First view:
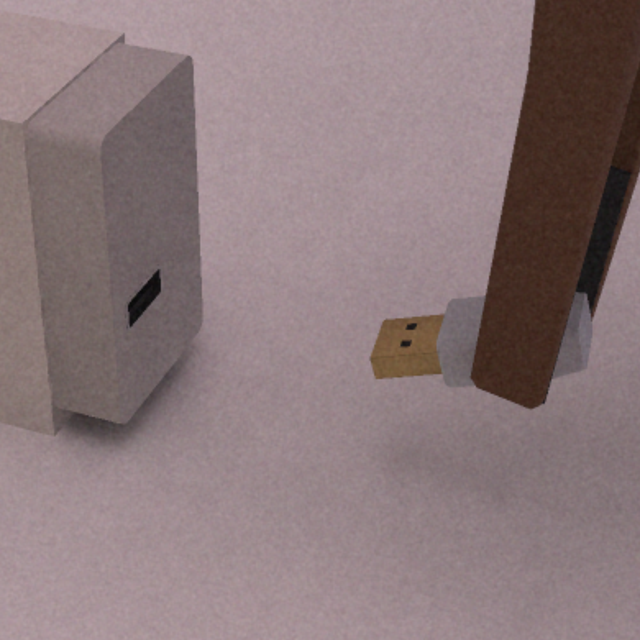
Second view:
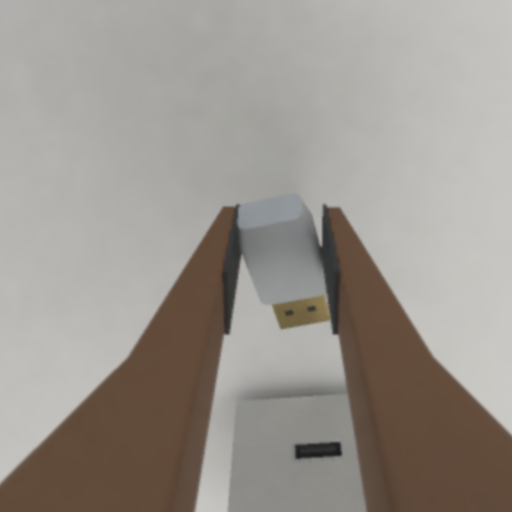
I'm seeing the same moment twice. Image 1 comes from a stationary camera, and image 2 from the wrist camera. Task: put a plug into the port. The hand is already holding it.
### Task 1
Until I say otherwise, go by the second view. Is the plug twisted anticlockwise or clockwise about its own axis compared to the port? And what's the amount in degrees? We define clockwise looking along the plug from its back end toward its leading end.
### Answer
0.0 degrees
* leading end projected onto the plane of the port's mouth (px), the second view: (314, 450)
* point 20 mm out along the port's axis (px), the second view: (314, 394)
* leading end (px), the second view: (304, 318)
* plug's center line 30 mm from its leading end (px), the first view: (554, 333)
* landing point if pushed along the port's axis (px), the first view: (147, 295)
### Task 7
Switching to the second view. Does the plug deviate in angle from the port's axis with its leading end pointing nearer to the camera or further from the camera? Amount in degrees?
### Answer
further, 15.0 degrees
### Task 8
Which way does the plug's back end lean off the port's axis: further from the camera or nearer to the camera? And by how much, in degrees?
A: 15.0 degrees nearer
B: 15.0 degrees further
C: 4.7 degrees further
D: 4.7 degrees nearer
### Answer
A
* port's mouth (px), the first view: (144, 297)
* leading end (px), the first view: (379, 349)
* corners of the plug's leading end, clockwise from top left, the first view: (382, 319), (388, 341), (375, 380), (369, 357)
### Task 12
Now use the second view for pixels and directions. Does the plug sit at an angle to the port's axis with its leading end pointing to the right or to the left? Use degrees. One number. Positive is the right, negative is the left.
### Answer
8.9
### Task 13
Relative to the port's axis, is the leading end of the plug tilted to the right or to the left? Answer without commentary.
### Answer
right
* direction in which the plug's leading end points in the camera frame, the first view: [-0.94, 0.08, 0.33]
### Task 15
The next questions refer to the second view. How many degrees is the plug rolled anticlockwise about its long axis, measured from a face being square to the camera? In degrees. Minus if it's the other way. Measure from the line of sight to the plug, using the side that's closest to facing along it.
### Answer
-10.1
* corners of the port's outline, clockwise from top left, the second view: (294, 444), (340, 441), (342, 456), (294, 459)
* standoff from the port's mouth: 43.6 mm
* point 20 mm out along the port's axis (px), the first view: (248, 321)
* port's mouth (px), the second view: (318, 450)
